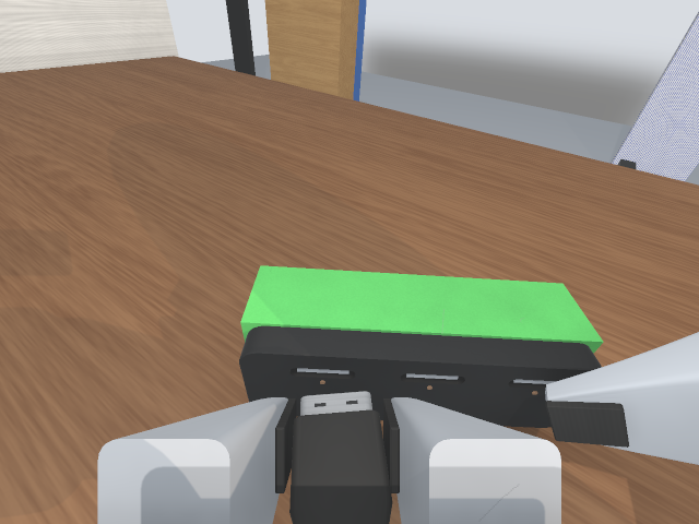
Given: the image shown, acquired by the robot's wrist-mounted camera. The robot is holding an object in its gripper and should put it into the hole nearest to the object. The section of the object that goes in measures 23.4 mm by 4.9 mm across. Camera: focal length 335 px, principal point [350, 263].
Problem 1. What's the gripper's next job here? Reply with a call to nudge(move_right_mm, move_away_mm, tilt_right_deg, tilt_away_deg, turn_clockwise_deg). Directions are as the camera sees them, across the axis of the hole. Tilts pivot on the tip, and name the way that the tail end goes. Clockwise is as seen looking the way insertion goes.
nudge(-5.1, 1.3, -6, -1, 3)

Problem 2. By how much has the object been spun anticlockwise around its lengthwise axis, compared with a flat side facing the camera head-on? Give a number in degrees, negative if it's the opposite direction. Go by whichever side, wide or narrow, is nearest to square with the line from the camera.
0

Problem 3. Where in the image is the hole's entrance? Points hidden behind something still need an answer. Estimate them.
[322, 373]

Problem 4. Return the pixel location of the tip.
[335, 396]

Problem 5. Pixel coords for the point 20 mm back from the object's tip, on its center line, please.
[339, 462]

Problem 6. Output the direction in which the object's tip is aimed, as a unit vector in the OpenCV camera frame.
[-0.08, -0.65, 0.75]

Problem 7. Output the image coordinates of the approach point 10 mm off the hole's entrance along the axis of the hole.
[320, 400]

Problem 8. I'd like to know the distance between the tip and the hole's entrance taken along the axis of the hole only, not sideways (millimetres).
9

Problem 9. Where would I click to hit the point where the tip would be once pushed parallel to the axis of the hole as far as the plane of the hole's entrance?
[337, 372]

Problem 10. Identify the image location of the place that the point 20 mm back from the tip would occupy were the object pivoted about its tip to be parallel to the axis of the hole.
[332, 461]
